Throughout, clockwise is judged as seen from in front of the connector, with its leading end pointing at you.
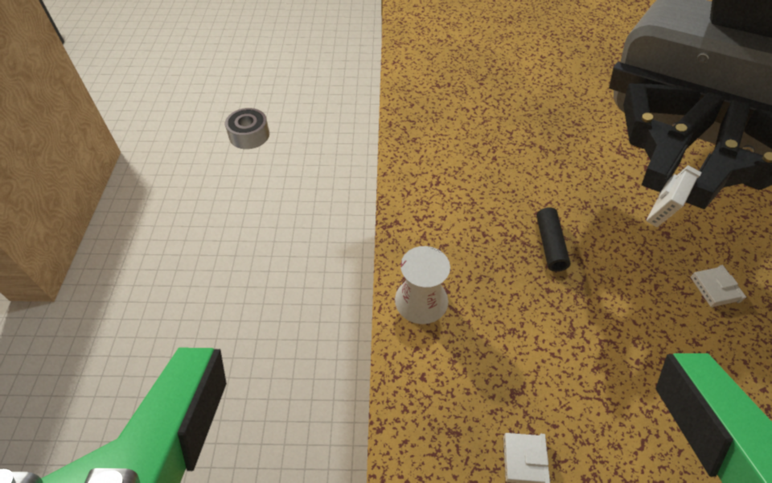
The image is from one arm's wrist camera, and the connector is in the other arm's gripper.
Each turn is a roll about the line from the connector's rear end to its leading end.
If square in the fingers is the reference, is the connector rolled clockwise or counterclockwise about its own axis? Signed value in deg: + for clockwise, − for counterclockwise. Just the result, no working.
17
